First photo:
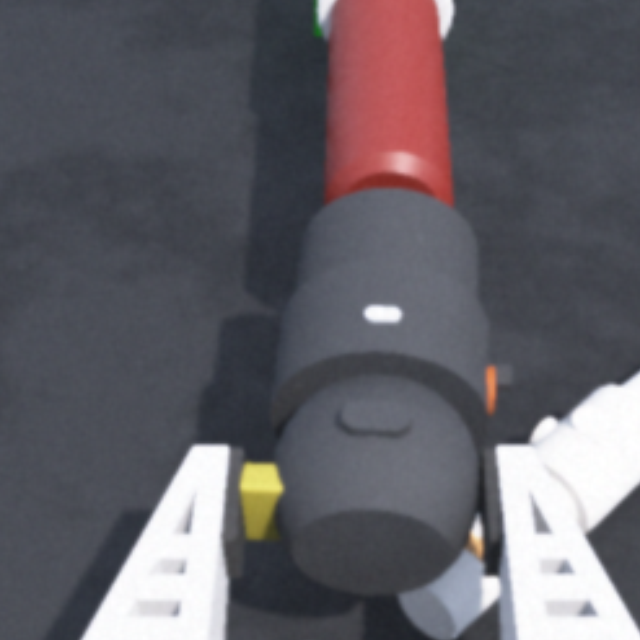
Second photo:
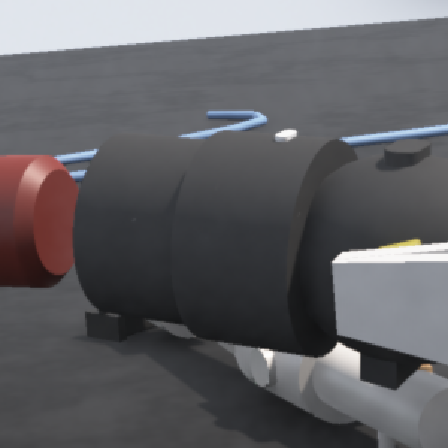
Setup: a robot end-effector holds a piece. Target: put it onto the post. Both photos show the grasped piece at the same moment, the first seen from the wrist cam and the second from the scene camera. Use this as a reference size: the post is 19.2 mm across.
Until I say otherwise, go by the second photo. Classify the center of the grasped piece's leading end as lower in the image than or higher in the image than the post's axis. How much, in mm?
0.1 mm higher

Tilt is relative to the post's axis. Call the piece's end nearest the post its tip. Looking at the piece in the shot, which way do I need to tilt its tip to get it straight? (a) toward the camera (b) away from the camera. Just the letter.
a

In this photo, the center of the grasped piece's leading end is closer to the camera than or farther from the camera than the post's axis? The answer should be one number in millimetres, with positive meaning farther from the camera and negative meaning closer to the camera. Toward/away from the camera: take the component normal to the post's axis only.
0.0

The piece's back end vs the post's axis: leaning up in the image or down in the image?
Down

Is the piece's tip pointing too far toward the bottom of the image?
No

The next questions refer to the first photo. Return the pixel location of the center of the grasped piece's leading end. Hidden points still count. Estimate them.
x=389, y=253

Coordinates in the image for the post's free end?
x=389, y=213

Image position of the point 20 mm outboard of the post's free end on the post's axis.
x=390, y=304

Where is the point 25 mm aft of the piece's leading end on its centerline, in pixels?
x=381, y=387

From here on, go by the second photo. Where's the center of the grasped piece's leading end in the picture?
x=117, y=222

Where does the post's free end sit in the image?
x=59, y=221

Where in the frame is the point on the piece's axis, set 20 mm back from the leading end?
x=249, y=238

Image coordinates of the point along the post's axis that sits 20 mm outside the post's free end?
x=188, y=223

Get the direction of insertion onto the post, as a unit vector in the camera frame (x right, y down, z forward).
[-0.84, 0.02, 0.53]

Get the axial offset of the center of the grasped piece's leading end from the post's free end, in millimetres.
9.2

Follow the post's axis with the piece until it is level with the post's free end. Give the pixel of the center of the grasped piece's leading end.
x=59, y=221

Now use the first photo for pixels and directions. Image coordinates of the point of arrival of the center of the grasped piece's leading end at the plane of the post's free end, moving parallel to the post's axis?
x=389, y=213
